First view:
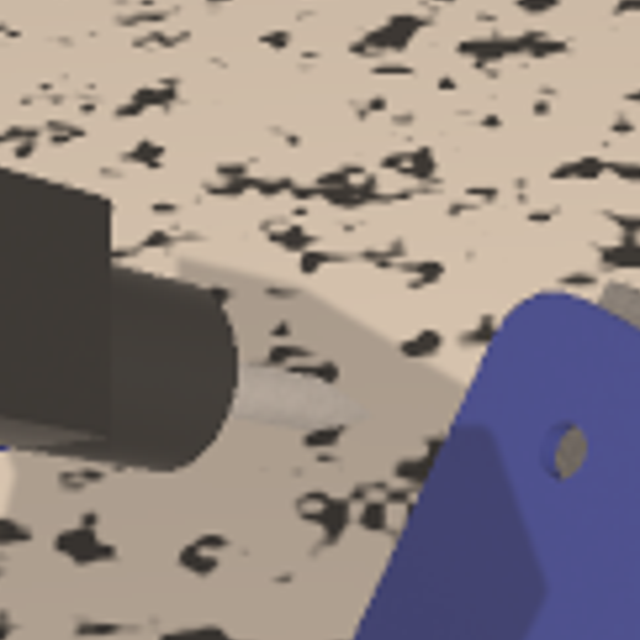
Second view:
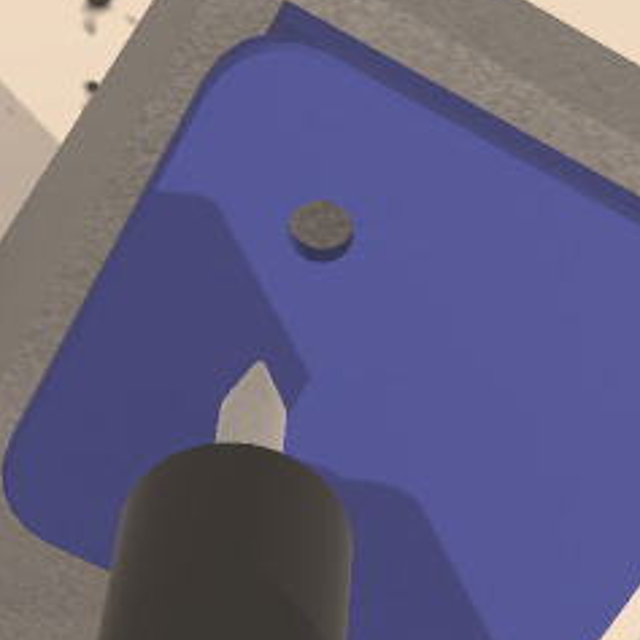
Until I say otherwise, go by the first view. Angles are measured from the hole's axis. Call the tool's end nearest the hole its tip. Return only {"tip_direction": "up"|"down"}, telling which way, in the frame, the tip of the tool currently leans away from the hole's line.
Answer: {"tip_direction": "up"}
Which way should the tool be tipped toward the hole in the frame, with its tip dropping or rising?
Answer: dropping
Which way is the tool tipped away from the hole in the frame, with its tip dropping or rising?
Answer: rising
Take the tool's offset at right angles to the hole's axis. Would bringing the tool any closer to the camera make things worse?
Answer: No
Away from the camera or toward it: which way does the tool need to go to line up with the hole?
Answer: toward
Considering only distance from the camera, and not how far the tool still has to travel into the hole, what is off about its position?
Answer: It is too far from the camera
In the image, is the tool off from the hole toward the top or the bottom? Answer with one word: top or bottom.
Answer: bottom
